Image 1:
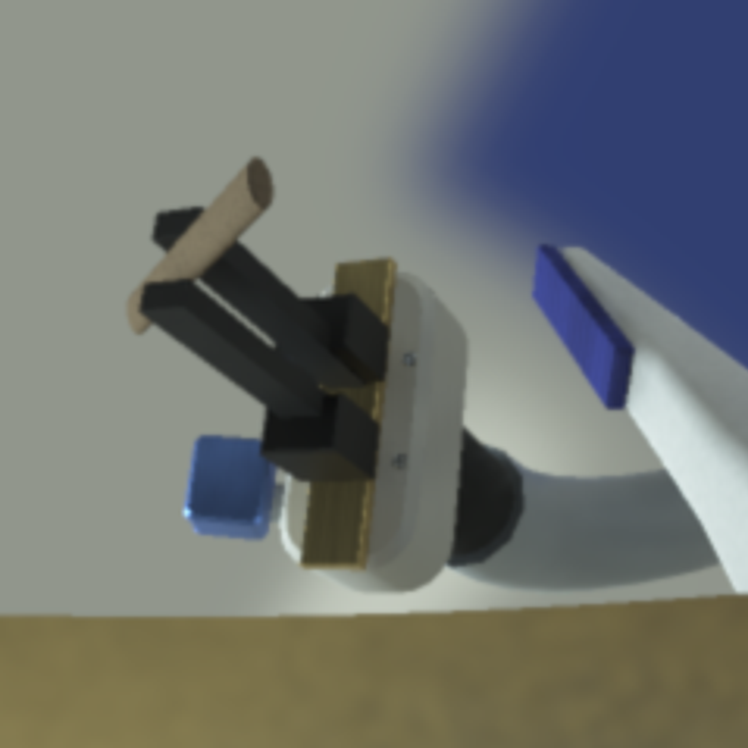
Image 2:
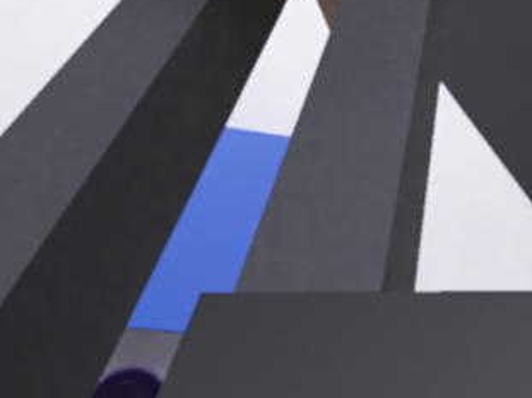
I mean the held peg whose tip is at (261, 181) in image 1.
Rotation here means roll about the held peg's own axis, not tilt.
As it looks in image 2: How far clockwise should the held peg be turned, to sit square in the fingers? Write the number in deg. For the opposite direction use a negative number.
-17

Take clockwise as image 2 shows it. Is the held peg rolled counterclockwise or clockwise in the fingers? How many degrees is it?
Clockwise, 17°

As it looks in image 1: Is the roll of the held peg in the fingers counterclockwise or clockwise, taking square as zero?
Counterclockwise

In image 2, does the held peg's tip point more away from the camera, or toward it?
Away

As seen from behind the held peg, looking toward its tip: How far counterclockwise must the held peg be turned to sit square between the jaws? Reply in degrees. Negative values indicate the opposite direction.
+17
